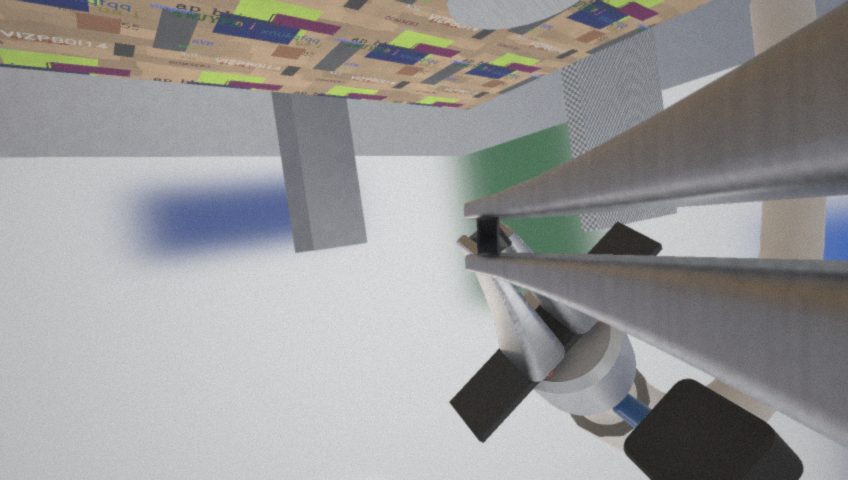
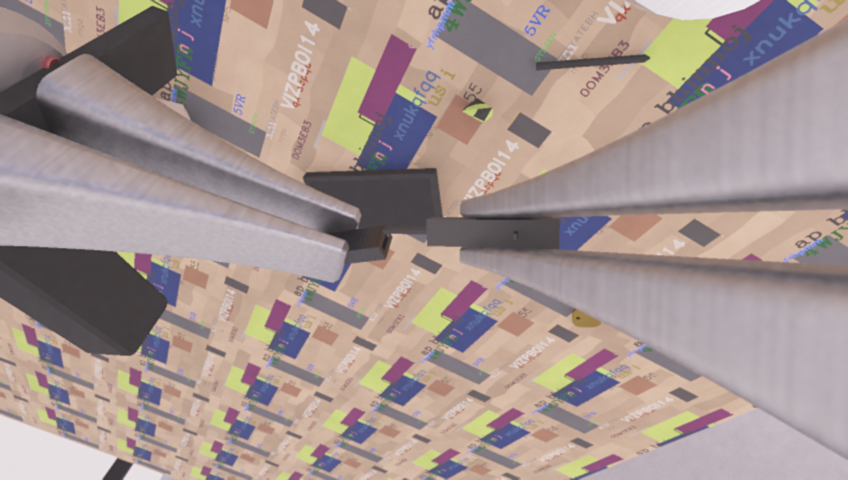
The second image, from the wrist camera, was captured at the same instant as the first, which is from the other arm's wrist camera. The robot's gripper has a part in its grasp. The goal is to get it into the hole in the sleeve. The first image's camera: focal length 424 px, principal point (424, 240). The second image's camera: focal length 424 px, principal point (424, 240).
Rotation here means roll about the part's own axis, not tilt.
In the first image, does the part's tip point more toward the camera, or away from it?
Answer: toward
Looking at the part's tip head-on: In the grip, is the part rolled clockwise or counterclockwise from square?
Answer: clockwise
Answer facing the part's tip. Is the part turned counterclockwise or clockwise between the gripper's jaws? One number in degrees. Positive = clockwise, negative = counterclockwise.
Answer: 7
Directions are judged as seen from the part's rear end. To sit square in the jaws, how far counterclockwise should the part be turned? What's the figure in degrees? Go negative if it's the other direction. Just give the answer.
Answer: -7
